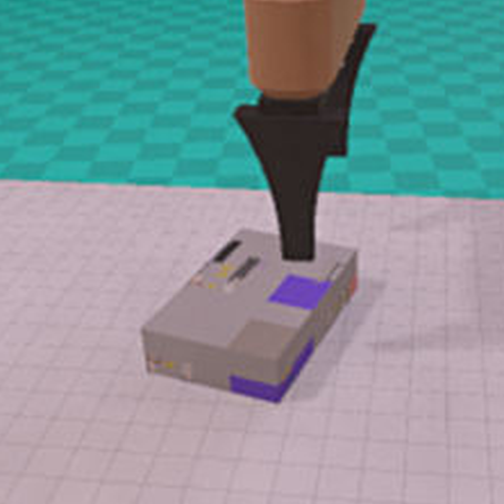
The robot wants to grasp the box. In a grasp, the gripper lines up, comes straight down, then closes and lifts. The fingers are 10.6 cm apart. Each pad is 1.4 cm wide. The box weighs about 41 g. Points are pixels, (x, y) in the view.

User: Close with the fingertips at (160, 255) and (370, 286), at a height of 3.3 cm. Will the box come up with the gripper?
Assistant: No
